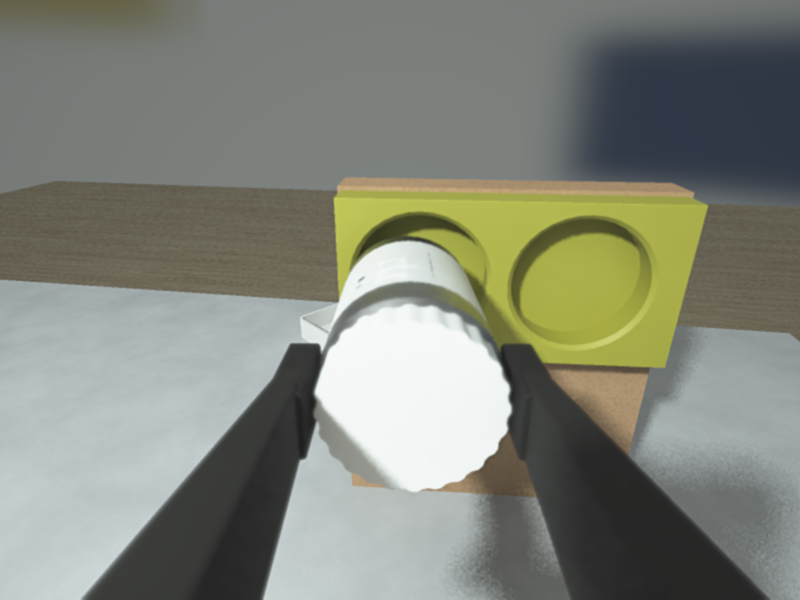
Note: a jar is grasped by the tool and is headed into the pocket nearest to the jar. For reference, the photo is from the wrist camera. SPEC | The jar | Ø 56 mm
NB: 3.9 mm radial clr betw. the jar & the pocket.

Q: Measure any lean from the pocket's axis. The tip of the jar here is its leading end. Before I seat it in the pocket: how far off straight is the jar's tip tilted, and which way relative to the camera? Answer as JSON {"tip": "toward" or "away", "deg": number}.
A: {"tip": "away", "deg": 4.7}

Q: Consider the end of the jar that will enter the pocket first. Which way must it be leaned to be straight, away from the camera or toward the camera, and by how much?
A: Toward the camera, 4.7°

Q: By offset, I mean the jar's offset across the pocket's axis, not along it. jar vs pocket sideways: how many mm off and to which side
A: 4.8 mm, left

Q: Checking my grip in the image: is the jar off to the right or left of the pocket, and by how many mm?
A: Left, 4.8 mm

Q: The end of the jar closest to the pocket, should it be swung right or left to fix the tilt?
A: It should be swung right.

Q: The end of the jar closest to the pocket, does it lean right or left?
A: It leans left.

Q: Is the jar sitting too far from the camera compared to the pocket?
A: Yes
